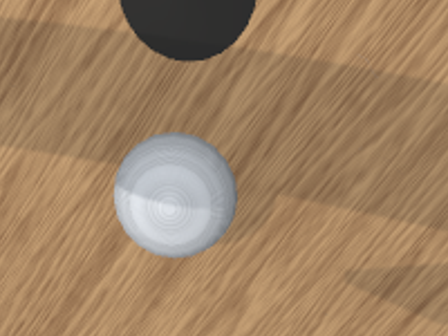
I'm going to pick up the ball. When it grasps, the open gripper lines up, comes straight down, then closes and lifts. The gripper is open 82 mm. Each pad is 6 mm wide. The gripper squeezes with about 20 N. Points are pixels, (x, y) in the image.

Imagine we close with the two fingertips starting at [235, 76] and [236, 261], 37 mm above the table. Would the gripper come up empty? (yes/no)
yes
